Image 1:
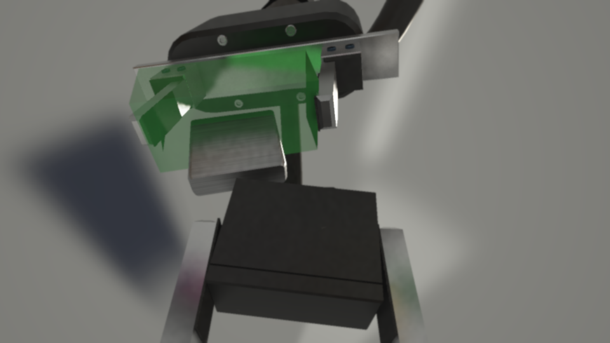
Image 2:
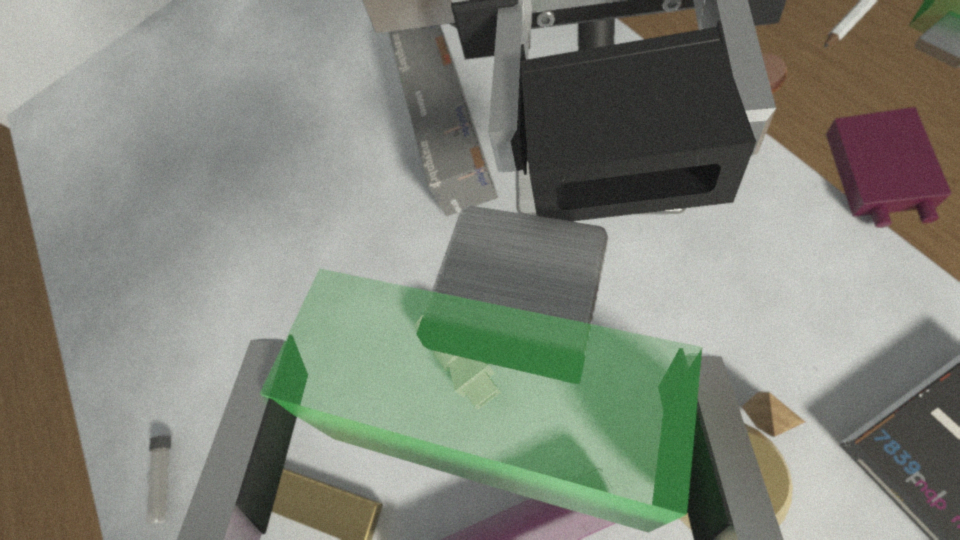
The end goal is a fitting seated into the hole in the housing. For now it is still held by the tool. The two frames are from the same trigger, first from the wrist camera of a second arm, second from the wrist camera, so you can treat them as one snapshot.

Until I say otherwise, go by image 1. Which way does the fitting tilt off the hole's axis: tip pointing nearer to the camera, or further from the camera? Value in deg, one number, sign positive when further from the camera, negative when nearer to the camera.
-4

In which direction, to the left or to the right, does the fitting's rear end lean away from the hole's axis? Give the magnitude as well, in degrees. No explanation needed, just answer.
left, 16°

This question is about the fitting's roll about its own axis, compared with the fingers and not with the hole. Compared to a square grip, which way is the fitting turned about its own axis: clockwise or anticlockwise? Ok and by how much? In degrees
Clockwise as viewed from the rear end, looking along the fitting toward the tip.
anticlockwise, 9°

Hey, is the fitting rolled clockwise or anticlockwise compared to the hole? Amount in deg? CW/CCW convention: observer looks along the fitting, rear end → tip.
clockwise, 4°

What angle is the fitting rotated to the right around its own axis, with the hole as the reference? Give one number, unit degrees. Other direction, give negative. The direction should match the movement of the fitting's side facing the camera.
-4
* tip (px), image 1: [239, 180]
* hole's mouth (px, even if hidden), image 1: [303, 204]
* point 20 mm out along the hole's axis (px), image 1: [309, 155]
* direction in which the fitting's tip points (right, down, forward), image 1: [0.19, 0.70, -0.69]
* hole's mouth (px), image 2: [635, 188]
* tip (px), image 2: [533, 226]
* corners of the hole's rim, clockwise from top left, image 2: [555, 184], [723, 162], [713, 192], [558, 211]
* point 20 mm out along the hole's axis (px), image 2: [654, 285]
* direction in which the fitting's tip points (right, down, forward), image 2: [0.28, -0.85, 0.45]
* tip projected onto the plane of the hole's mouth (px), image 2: [532, 209]
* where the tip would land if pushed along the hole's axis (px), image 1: [236, 191]
